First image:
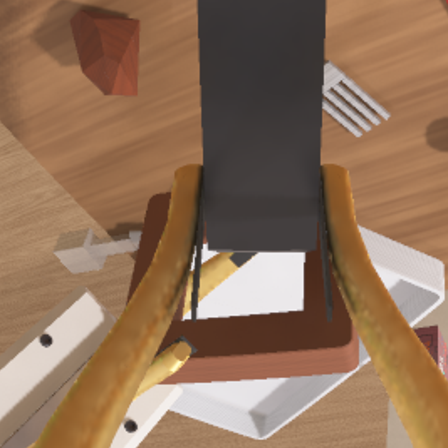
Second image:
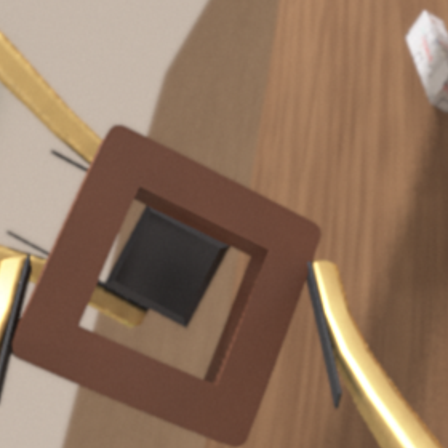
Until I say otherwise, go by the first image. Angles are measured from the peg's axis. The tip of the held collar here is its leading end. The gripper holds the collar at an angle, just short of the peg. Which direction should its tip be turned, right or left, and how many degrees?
Right, 13 degrees

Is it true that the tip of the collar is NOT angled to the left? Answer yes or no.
no

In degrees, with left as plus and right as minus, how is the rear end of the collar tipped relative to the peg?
-13°

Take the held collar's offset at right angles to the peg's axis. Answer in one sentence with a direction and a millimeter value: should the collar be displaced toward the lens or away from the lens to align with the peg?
It should be displaced 2.7 mm toward the lens.

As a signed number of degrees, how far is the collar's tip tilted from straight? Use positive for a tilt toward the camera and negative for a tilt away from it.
+13°

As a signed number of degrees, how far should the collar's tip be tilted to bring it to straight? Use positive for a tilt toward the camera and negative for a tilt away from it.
-13°

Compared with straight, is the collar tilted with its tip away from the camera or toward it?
It's tilted with its tip toward the camera.

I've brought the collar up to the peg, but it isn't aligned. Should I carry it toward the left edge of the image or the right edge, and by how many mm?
The right edge, 5.4 mm

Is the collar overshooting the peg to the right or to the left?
left
